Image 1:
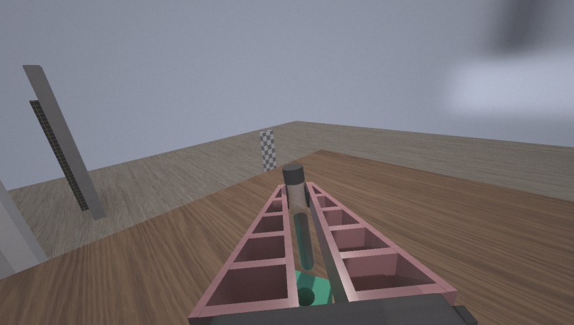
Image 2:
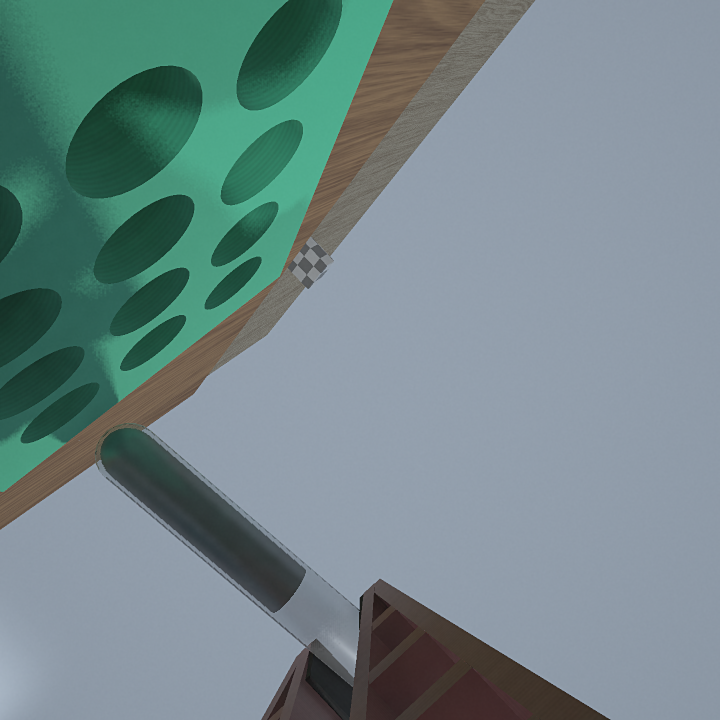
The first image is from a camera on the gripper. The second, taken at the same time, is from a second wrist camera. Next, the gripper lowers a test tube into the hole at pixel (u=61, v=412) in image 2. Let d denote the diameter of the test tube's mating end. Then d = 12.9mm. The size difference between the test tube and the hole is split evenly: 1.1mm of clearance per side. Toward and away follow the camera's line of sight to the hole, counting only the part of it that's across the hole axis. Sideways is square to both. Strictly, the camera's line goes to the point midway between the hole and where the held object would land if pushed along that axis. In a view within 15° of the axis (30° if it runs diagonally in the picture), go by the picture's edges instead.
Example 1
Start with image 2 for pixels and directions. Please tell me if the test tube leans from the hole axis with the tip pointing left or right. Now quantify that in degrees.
6° left

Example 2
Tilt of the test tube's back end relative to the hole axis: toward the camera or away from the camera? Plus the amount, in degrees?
3° away

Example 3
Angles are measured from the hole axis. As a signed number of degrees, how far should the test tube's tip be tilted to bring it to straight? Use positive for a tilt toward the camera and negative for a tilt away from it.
-3°

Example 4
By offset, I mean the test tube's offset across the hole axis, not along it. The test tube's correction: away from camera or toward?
Toward the camera.

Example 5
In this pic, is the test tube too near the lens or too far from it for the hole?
Too far
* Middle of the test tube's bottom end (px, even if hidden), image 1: (308, 269)
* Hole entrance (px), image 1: (304, 296)
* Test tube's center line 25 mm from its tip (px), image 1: (304, 244)
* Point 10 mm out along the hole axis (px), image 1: (304, 286)
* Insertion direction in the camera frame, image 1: [0.08, 0.94, 0.34]
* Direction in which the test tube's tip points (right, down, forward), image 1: [0.16, 0.95, 0.26]
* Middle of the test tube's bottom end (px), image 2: (105, 433)
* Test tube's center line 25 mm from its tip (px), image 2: (196, 511)
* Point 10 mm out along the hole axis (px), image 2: (101, 455)
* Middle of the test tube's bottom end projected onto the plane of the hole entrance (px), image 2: (95, 423)
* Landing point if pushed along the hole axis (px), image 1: (308, 271)

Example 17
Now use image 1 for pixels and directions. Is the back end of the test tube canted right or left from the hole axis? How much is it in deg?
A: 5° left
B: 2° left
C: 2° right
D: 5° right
A

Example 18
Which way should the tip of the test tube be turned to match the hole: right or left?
Left

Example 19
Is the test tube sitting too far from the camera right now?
Yes

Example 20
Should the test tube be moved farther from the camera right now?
No
